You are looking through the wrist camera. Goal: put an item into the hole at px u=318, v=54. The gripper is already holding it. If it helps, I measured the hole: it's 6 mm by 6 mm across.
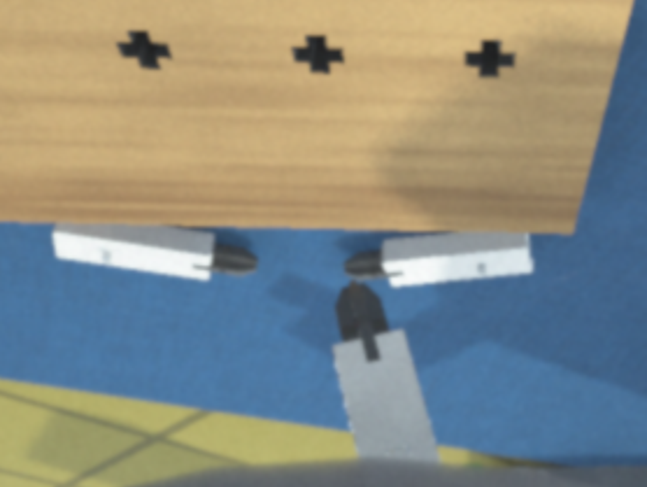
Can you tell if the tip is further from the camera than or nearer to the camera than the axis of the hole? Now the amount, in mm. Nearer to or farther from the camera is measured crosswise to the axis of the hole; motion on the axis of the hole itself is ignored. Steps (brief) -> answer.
Tip at x=352, y=286, hole at x=318, y=54
Gap along the axis ≈ 29.1 mm
Pushed straight in, it lands at x=367, y=100
Its miss has a component of 38.5 px further from the camera
Scale that way ≈ 5.59 px/mm
Offset = 38.5 / 5.59 = 6.9 mm
Answer: 6.9 mm further

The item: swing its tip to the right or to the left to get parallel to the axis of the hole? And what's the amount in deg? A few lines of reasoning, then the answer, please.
Tip at x=352, y=286
20 mm back along its center line: x=394, y=445
If it were straight, that would be at x=339, y=452
The difference has a component of 53.7 px to the right
At about 9.71 px/mm, that's 53.7 / 9.71 = 5.5 mm
Its tail end leans asin(5.5 / 20) = 16° that way, so its tip points to the left
Answer: 16° right

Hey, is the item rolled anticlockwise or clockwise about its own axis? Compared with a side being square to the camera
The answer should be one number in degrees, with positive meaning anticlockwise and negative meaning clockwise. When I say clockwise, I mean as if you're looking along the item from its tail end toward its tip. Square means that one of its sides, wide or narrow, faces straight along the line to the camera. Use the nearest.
-4

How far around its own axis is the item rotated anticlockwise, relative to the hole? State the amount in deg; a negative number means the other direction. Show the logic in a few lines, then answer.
Across its tip, its midline runs from x=341, y=288 to x=364, y=283
Matched to the hole, that would run from x=341, y=288 to x=364, y=283
So it's rolled about 0°
Answer: 0

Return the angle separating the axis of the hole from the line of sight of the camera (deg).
44

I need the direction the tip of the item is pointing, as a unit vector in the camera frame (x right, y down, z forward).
[-0.28, -0.82, 0.50]
